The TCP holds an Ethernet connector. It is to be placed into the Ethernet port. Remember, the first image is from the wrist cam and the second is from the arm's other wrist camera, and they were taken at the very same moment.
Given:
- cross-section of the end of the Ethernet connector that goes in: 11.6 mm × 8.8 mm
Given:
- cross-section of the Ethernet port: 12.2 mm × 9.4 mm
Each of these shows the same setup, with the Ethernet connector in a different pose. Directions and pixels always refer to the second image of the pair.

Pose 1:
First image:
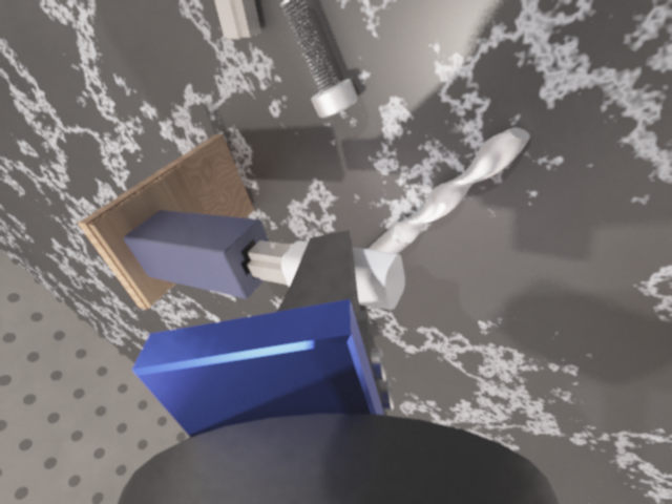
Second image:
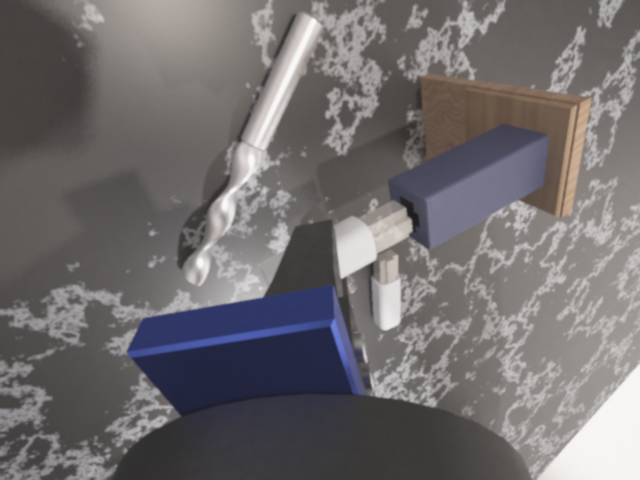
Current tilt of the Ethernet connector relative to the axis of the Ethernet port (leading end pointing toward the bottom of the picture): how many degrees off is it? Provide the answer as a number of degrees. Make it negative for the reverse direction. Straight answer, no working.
0

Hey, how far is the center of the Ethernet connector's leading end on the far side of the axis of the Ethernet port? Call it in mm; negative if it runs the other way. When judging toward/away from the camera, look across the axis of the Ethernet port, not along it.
0.0

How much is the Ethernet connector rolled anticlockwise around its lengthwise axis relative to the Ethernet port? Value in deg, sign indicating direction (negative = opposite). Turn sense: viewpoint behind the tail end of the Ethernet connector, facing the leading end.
0

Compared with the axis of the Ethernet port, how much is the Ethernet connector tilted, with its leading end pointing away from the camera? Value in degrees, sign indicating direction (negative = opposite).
0
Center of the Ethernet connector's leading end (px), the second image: (401, 218)
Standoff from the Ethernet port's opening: 2.6 mm

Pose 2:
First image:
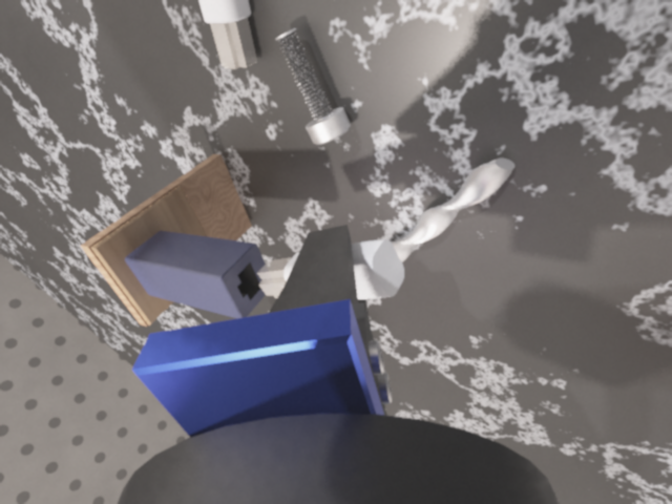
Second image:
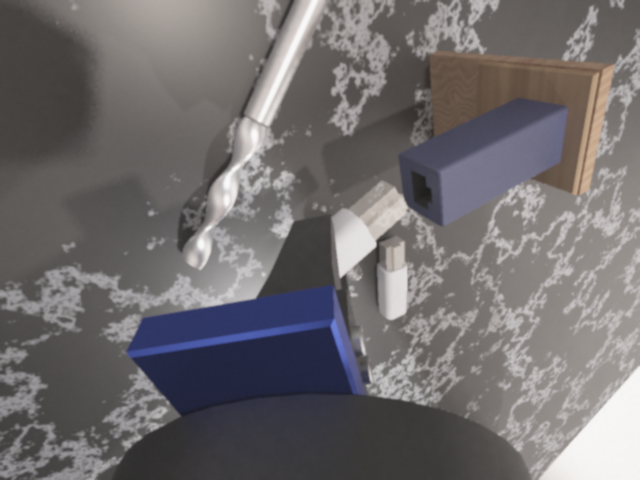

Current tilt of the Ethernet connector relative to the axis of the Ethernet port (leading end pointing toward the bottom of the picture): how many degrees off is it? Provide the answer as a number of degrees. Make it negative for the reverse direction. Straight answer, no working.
-14

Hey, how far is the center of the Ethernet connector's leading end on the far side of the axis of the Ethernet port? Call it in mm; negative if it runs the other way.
2.3

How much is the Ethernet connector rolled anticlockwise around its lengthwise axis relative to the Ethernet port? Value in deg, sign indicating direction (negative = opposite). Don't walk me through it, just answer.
0

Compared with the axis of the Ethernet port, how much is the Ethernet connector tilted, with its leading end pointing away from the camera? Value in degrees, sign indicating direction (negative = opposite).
-9
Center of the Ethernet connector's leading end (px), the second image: (395, 196)
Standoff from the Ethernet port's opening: 7.5 mm

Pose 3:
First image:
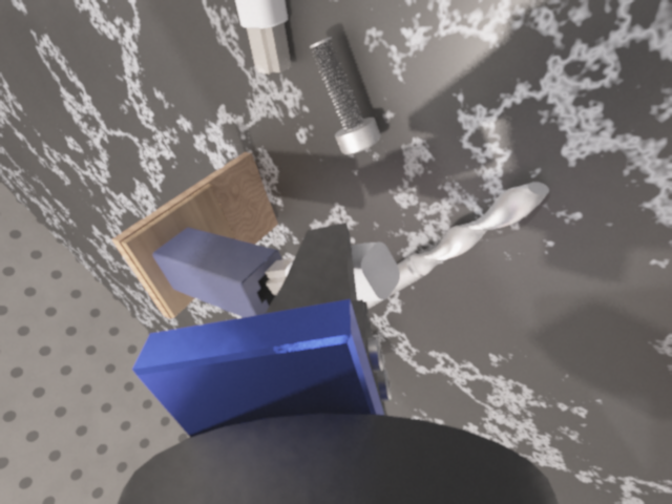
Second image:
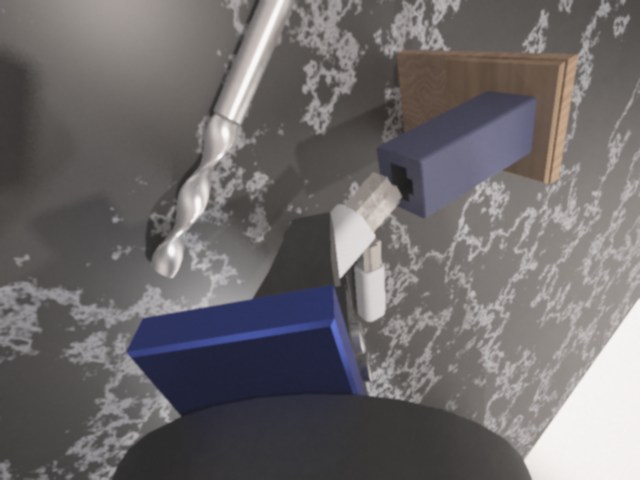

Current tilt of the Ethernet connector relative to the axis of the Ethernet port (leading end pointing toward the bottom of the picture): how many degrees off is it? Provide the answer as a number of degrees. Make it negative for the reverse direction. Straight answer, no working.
-18

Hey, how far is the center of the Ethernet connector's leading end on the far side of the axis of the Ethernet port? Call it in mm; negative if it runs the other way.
3.9

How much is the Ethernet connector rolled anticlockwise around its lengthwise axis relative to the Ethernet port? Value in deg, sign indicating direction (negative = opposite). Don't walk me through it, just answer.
0

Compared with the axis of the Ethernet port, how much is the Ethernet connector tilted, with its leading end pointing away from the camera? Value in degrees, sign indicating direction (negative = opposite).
-12
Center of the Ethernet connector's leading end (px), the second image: (387, 186)
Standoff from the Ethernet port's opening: 2.3 mm

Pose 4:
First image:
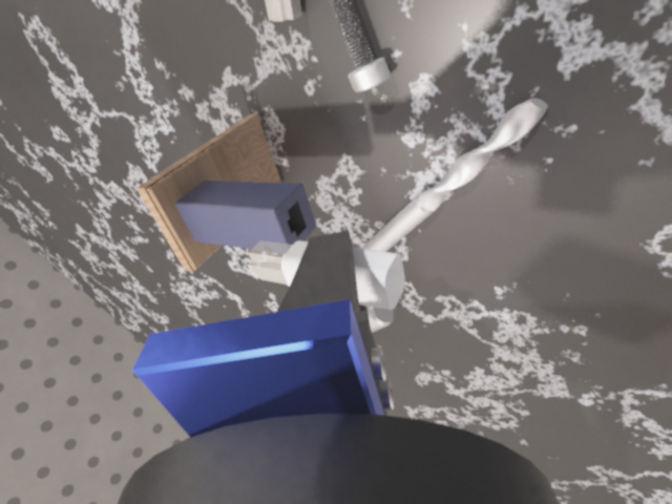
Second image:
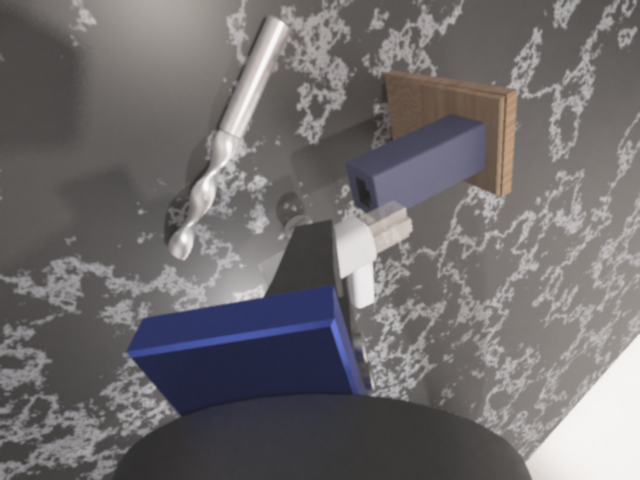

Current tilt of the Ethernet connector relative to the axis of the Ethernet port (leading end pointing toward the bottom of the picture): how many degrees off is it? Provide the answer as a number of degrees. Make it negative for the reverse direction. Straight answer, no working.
0

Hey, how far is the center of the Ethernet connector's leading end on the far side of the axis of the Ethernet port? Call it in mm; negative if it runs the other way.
-20.1

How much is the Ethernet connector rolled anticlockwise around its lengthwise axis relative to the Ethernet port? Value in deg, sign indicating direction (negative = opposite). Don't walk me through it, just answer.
0

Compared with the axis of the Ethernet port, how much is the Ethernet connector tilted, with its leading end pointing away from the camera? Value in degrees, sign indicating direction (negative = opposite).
0
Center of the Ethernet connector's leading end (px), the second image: (401, 218)
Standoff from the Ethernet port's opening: 0.1 mm

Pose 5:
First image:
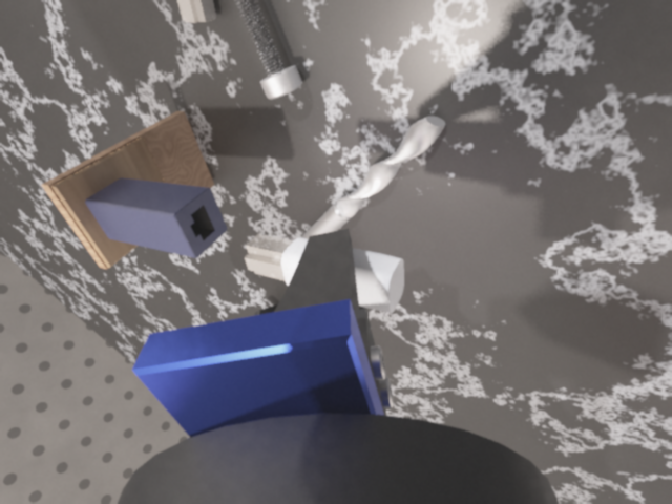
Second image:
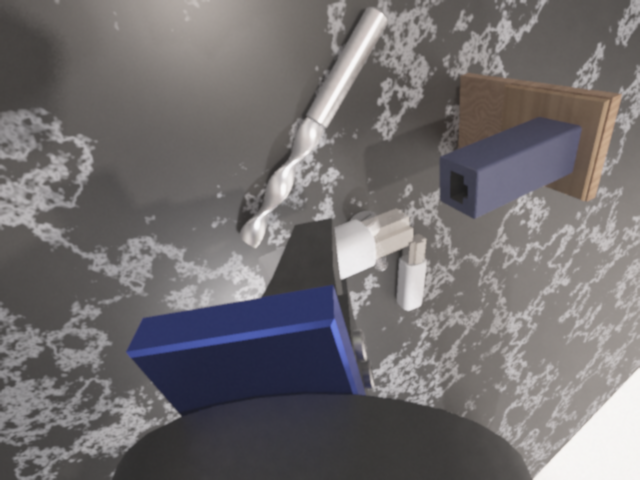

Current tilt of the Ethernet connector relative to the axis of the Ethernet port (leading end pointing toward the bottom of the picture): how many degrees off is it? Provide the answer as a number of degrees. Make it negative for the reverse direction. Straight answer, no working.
2

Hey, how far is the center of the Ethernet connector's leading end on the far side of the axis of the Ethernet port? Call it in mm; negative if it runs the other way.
-8.3

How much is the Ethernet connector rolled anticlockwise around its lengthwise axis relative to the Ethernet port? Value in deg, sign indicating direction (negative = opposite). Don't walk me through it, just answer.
-3

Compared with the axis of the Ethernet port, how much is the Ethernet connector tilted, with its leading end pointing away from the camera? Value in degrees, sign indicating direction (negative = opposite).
1
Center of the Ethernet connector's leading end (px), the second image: (403, 226)
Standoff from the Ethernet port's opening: 32.1 mm
